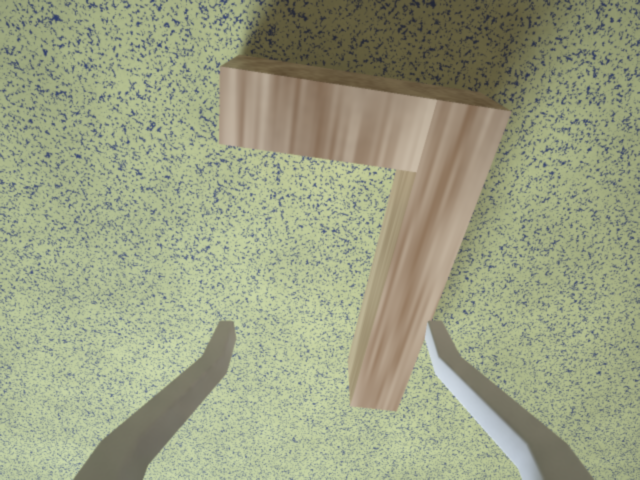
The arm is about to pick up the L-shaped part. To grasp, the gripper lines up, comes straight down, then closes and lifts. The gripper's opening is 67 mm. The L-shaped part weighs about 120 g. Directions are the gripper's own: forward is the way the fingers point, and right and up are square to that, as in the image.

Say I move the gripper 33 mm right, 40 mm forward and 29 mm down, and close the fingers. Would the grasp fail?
No

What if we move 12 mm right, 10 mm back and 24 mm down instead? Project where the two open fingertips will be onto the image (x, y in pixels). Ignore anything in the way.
(272, 399) and (458, 400)

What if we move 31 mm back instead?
(213, 406) and (449, 407)

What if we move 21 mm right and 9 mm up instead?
(292, 310) and (491, 309)

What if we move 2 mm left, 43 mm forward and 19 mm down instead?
(255, 295) and (397, 295)

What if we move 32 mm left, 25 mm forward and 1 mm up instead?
(167, 284) and (332, 283)

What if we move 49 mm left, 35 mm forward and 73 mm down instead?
(172, 385) and (300, 385)

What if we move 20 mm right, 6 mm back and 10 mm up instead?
(288, 319) and (495, 319)
